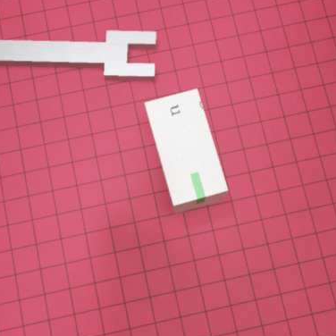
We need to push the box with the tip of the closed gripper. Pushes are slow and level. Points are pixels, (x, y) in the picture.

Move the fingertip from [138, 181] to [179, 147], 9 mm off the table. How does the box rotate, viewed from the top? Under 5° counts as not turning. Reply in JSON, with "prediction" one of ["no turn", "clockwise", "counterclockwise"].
{"prediction": "clockwise"}
